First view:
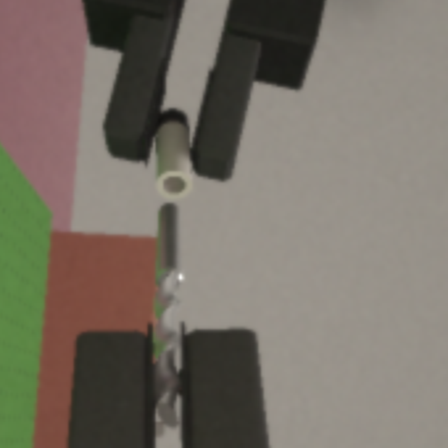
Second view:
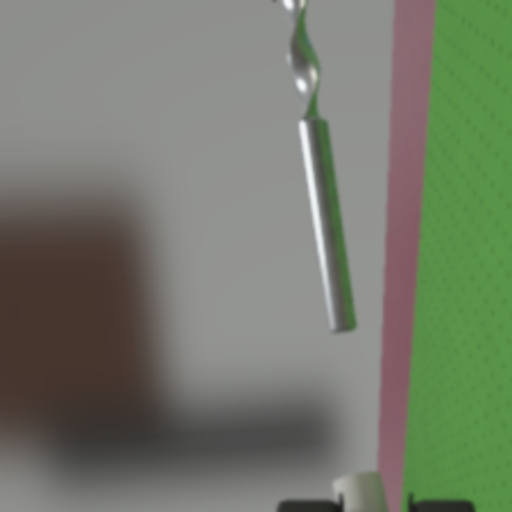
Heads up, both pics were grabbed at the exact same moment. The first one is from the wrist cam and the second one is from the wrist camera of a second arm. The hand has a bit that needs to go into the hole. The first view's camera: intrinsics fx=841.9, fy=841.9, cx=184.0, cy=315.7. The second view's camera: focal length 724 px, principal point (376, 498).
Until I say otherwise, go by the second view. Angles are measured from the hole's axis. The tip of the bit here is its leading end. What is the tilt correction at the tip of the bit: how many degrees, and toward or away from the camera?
19° toward the camera
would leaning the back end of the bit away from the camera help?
yes
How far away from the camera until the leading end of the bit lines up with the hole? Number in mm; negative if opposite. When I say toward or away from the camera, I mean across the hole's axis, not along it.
9
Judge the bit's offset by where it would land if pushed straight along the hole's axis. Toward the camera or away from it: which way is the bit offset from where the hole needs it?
Toward
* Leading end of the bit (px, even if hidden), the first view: (169, 212)
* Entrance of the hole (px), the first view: (174, 185)
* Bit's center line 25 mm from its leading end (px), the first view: (169, 270)
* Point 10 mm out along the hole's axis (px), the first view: (175, 216)
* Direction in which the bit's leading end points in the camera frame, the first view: [-0.01, -0.47, 0.88]
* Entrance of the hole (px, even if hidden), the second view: (356, 478)
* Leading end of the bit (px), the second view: (343, 331)
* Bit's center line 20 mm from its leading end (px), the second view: (322, 188)
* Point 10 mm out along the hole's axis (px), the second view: (343, 417)
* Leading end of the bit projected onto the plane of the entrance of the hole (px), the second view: (371, 462)
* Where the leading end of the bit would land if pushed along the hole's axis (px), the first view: (168, 147)
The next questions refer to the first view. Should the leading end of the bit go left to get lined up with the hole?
No
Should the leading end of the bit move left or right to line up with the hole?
Right
